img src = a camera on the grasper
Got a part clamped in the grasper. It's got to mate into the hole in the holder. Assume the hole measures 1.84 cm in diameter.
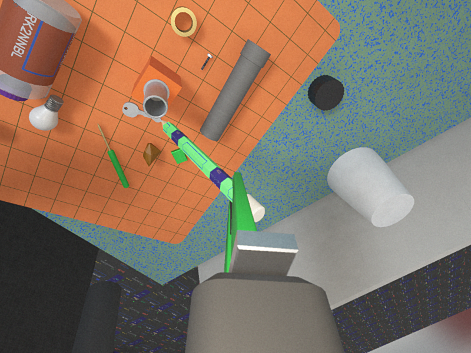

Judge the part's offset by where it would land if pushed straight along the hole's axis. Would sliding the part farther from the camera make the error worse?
Yes
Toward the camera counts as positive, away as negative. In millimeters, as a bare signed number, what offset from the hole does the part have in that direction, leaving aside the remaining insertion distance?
-8
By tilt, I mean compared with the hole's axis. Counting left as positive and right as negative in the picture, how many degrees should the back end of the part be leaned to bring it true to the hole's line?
21°
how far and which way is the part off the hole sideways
6 mm right
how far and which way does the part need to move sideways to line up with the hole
6 mm left
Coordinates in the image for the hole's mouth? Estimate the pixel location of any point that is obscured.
(155, 107)
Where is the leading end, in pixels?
(161, 120)
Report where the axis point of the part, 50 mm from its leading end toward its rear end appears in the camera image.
(185, 143)
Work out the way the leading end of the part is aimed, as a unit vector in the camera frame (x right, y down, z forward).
[-0.55, -0.50, 0.66]
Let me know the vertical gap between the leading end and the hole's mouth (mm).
10 mm
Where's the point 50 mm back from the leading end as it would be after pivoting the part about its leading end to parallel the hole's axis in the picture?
(160, 148)
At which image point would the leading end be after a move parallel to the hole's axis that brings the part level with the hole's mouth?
(161, 116)
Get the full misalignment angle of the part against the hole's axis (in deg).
22°
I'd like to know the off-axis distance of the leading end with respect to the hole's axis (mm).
10 mm
